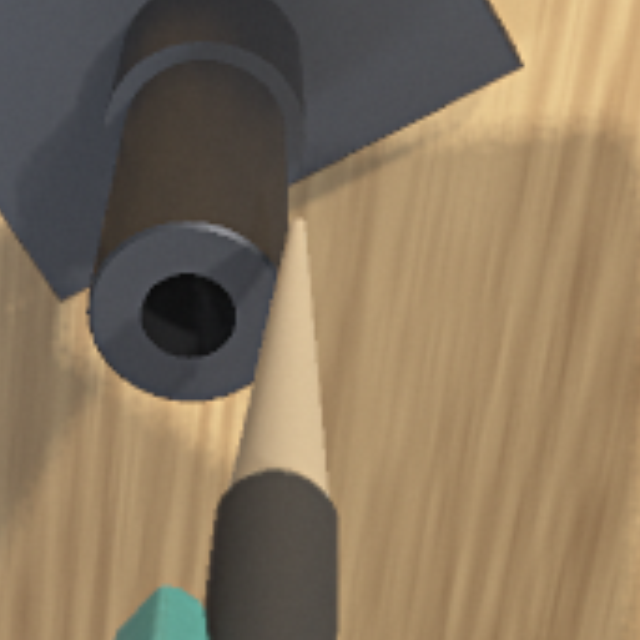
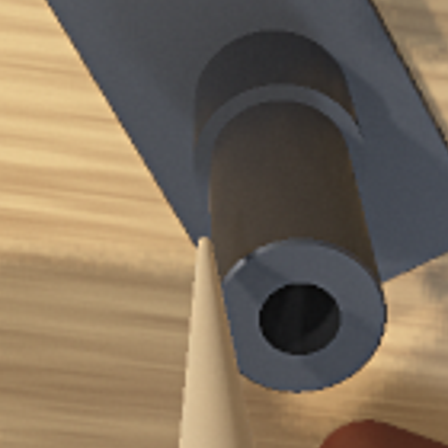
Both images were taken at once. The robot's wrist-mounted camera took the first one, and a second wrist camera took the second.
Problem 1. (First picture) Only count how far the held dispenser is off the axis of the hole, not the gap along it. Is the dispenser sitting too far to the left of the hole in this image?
No
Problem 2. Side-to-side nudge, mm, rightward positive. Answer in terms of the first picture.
-9 mm
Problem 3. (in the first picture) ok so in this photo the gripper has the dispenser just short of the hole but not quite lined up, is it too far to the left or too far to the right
too far to the right
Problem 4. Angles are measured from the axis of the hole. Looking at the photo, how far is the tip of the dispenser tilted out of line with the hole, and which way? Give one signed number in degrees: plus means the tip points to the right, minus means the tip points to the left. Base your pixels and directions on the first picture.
3°
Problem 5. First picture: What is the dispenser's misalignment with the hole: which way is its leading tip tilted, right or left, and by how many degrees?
Right, 3 degrees
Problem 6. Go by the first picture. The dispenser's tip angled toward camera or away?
toward
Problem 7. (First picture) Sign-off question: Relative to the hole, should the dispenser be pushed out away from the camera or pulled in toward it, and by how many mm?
Out away from the camera, 10 mm
